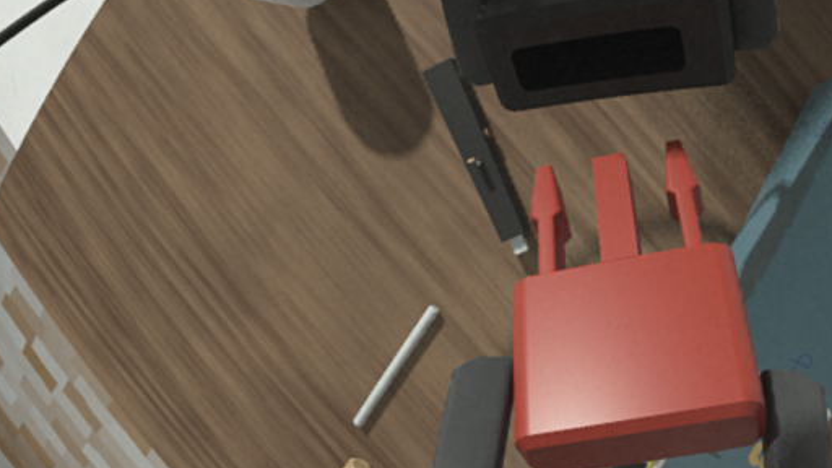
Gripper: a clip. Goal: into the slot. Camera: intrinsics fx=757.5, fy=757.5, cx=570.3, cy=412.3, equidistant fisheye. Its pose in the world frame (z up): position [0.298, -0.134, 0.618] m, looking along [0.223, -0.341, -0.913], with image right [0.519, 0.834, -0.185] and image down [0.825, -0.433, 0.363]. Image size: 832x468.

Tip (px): [612, 168]
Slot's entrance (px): [598, 58]
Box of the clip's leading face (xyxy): [535, 139, 686, 198]
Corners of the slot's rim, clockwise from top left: [508, 50], [679, 24], [687, 70], [522, 93]
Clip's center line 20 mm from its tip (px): [626, 290]
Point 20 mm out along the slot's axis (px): [587, 150]
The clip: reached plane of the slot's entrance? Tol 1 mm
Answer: No
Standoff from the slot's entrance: 8.4 mm
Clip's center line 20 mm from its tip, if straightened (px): [603, 281]
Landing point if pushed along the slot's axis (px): [614, 131]
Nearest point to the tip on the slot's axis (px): [594, 93]
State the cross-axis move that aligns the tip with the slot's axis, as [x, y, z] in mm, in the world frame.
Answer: [-8.7, 3.9, 6.8]
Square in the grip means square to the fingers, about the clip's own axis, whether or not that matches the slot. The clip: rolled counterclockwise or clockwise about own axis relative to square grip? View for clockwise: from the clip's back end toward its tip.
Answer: Counterclockwise
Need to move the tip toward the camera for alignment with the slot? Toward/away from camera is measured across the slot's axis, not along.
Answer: Yes
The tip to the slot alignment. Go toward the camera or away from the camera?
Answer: Toward
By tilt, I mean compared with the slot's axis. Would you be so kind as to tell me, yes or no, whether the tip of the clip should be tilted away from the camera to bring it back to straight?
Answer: Yes
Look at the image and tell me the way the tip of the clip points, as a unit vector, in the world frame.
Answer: [-0.64, 0.17, -0.75]
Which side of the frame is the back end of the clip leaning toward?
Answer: Right
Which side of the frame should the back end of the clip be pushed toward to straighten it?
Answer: Left
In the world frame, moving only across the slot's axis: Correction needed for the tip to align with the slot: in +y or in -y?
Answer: +y
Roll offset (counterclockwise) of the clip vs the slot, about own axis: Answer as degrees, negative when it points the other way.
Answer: 1
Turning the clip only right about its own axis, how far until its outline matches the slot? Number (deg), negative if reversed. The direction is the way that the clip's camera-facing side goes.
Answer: 1
